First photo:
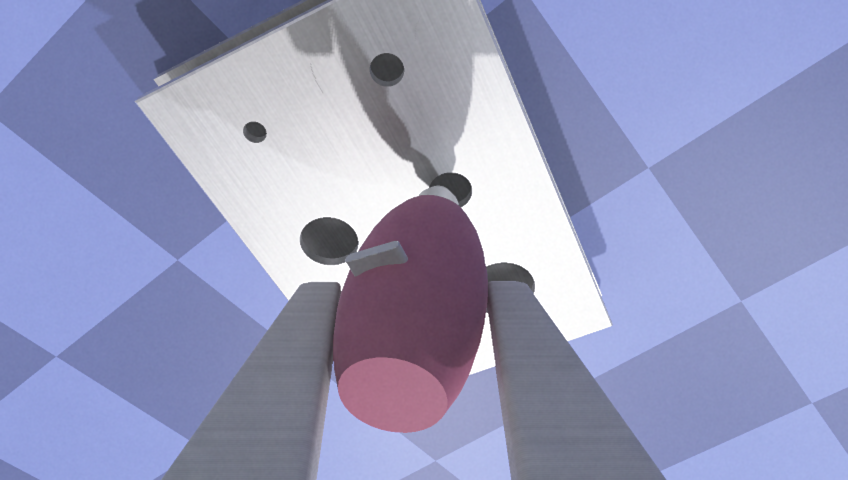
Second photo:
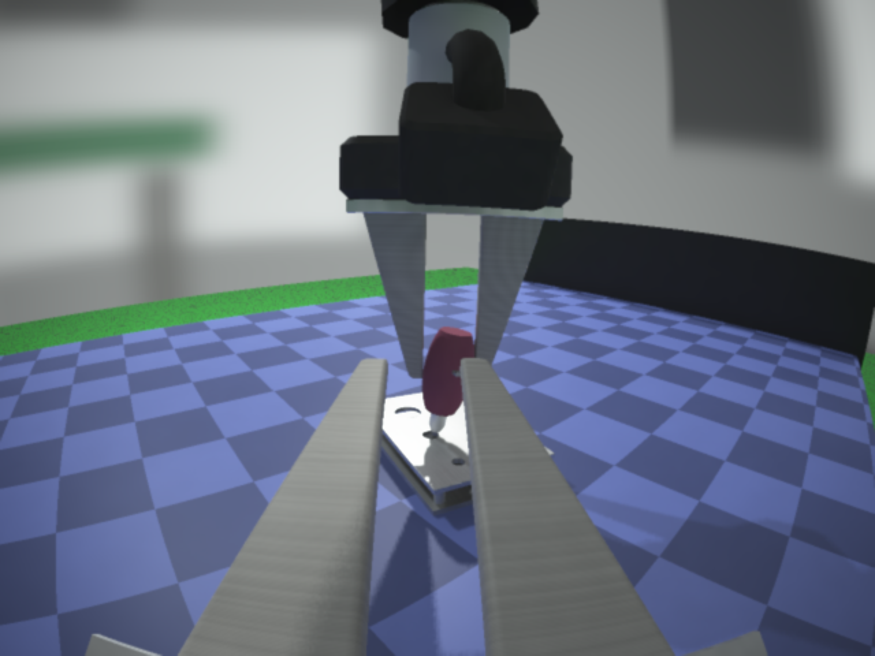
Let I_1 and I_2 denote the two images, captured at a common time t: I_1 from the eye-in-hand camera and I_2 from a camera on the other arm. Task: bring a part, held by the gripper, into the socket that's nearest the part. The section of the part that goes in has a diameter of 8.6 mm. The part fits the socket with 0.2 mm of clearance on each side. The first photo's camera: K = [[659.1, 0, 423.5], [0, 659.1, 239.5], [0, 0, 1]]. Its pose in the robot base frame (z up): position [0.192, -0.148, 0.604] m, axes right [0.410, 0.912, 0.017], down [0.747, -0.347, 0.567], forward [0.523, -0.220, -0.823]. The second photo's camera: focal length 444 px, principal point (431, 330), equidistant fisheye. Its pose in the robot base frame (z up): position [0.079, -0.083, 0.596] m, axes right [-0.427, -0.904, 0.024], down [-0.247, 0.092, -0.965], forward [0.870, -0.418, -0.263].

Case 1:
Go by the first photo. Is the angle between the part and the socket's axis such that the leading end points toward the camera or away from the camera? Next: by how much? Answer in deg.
Toward, 1 degree

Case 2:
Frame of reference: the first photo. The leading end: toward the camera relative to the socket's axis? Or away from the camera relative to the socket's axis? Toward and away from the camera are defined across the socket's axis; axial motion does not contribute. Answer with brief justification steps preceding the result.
The first photo: leading end at (439, 197), socket at (450, 191)
The second photo: leading end at (435, 430), socket at (430, 434)
Let g be the gap along the axis, d the offset away from the first photo's camera, and s the offset to the right in the first photo
s ≈ -2.4 mm
In the first photo it looks 0.8 mm out along the axis: 0.51 g + 0.86 d + 0.02 s = 0.8
In the second photo it looks 2.4 mm out along the axis: 0.88 g + 0.48 d - 0.06 s = 2.4
Solving: g = 3.0 mm, d = -0.8 mm
Answer: Toward

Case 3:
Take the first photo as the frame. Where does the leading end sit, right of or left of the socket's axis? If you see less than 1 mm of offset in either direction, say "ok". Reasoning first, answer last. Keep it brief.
Leading end at (439, 197), socket at (450, 191)
Gap along the axis ≈ 3.0 mm
Pushed straight in, it lands at (438, 189)
Its miss has a component of 11.8 px left
Scale that way ≈ 4.9 px/mm
Offset = 11.8 / 4.9 = 2.4 mm
Answer: Left

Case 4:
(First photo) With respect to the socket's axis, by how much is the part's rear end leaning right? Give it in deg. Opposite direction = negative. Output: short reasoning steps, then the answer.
Leading end at (439, 197)
50 mm back along its center line: (394, 387)
If it were straight, that would be at (452, 383)
The difference has a component of 58.2 px left
At about 7.19 px/mm, that's 58.2 / 7.19 = 8.1 mm
Its rear end leans asin(8.1 / 50) = 9° that way, so its leading end points right
Answer: -9
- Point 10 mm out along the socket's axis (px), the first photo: (453, 218)
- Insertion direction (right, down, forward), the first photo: [-0.02, -0.57, 0.82]
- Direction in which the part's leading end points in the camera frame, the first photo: [0.14, -0.58, 0.80]
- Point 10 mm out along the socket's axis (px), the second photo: (431, 417)
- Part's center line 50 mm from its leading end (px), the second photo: (455, 334)
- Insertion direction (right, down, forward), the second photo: [-0.02, 0.96, 0.26]
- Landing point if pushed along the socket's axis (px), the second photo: (435, 435)
